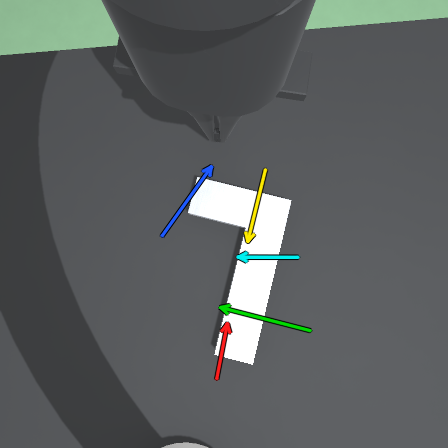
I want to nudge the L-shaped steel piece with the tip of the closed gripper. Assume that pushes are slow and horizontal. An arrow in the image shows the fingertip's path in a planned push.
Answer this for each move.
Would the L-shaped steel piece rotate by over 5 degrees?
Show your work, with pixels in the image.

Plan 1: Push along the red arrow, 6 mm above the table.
Center of mass: [244, 255]
Path: [216, 378] to [227, 323]
Looking along the push, its line passes 3 mm left of the center of mass.
That leaves almost no lever to turn it.
Answer: No
